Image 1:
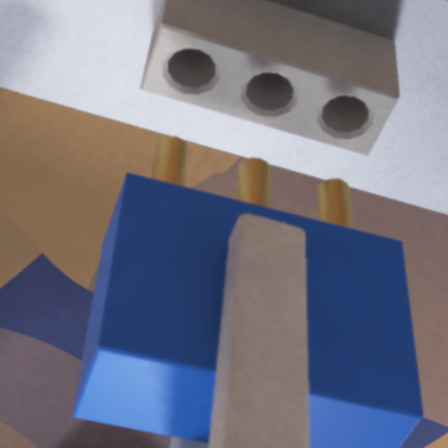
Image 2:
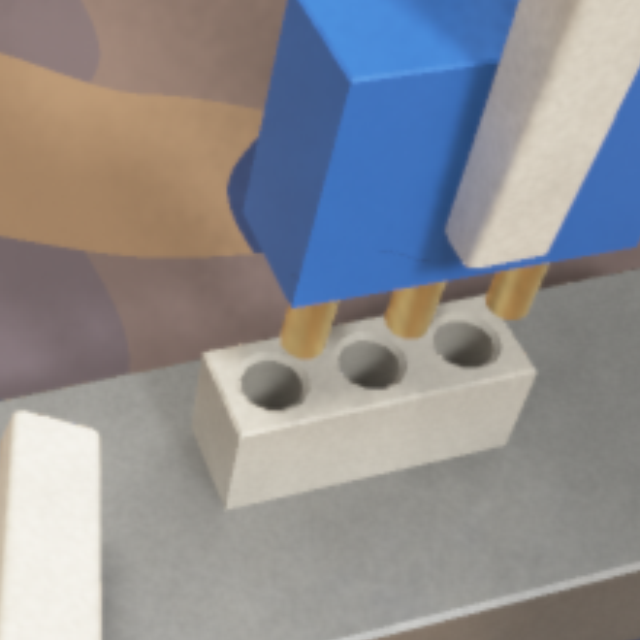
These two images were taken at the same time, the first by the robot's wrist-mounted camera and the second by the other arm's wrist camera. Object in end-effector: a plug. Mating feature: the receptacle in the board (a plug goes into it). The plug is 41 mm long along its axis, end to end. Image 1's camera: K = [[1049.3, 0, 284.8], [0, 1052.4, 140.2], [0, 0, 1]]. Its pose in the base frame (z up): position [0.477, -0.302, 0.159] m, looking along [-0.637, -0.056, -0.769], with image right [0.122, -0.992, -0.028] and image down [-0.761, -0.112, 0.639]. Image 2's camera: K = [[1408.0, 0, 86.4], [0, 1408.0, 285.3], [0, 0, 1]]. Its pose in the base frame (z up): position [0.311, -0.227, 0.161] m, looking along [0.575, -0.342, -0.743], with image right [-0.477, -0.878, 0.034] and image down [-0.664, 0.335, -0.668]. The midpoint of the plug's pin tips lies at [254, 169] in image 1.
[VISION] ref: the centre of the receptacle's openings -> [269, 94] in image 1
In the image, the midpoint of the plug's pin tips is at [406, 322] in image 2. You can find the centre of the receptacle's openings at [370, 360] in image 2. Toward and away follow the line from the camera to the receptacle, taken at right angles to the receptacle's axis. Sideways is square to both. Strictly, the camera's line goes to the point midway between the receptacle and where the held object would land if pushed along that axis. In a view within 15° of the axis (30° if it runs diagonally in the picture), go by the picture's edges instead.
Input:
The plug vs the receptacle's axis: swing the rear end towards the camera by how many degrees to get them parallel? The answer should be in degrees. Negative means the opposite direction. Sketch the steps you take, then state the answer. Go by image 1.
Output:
Leading end at [254, 169]
10 mm back along its center line: [253, 219]
If it were straight, that would be at [250, 219]
The difference has a component of 0.5 px away from the camera
At about 5.39 px/mm, that's 0.5 / 5.39 = 0.1 mm
Its rear end leans asin(0.1 / 10) = 1° that way, so its leading end points towards the camera
So: +1
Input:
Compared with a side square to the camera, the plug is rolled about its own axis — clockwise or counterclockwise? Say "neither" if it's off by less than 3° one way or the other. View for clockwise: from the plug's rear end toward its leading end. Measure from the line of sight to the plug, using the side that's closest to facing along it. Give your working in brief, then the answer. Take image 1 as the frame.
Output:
Across its leading end, its midline runs from [157, 144] to [347, 193]
Square to the camera, that would run from [153, 167] to [354, 172]
So it's rolled about 17° clockwise
So: clockwise
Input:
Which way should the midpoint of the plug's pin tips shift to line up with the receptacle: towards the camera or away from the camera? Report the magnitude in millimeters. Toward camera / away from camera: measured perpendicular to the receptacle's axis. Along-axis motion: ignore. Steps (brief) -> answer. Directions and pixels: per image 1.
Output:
Image 1: leading end at [254, 169], receptacle at [269, 94]
Image 2: leading end at [406, 322], receptacle at [370, 360]
Let g be the gap along the axis, d the offset away from image 1's camera, and s the offset to the right in image 1
s ≈ -1.4 mm
In image 1 it looks 10.7 mm out along the axis: 0.61 g + 0.8 d + 0.01 s = 10.7
In image 2 it looks 4.9 mm out along the axis: 0.66 g - 0.47 d + 0.59 s = 4.9
Solving: g = 11.8 mm, d = 4.4 mm
So: towards, 4.4 mm
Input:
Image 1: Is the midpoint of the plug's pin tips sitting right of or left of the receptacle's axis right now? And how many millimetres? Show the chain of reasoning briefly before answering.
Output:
Leading end at [254, 169], receptacle at [269, 94]
Gap along the axis ≈ 11.9 mm
Pushed straight in, it lands at [258, 116]
Its miss has a component of 9.4 px left
Scale that way ≈ 6.73 px/mm
Offset = 9.4 / 6.73 = 1.4 mm
So: left, 1.4 mm
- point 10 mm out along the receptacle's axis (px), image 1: [266, 137]
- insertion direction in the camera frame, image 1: [0.03, -0.64, 0.77]
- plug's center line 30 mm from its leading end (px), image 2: [484, 105]
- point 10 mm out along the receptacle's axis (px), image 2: [387, 302]
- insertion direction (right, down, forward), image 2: [-0.03, 0.67, 0.74]
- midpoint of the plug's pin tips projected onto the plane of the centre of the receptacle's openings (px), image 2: [385, 391]
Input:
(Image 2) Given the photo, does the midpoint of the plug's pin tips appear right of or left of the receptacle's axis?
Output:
right
